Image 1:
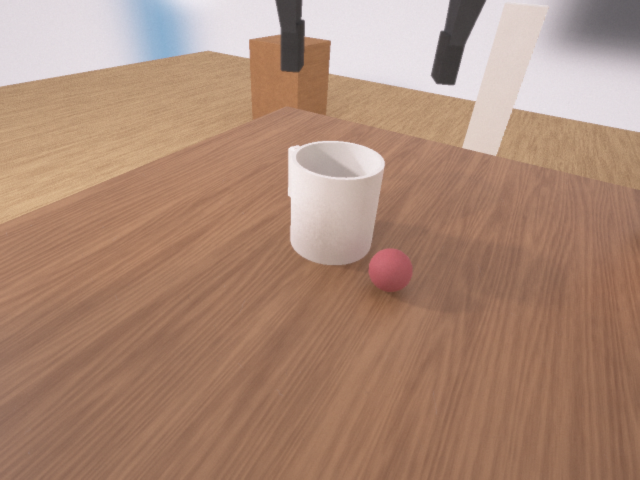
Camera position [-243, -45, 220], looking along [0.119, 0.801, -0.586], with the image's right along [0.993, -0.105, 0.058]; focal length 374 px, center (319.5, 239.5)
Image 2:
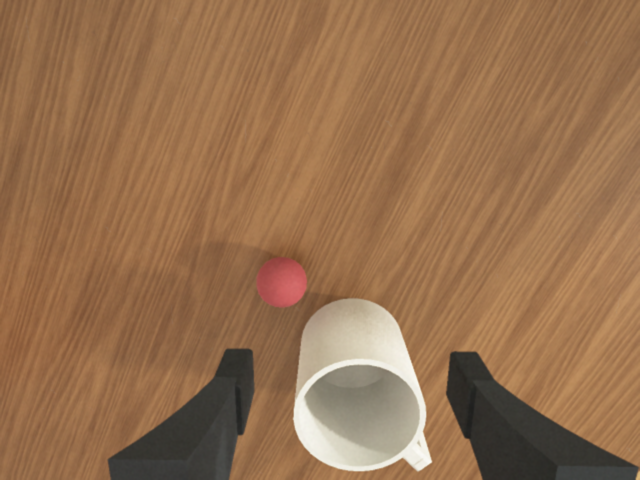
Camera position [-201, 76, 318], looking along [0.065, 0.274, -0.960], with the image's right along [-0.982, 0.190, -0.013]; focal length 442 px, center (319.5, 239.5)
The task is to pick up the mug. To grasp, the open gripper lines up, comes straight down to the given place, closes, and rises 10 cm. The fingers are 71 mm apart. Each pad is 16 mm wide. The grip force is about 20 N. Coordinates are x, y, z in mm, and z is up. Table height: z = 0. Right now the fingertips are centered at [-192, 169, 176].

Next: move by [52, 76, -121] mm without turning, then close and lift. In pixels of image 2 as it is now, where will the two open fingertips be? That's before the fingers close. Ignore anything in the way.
[233, 379] and [337, 381]

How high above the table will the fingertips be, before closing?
55 mm

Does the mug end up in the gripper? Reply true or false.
true

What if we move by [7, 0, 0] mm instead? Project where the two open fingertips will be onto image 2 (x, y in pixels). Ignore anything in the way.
[235, 374] and [428, 377]

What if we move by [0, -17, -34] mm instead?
[257, 291] and [421, 293]

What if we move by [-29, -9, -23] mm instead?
[327, 310] and [502, 312]
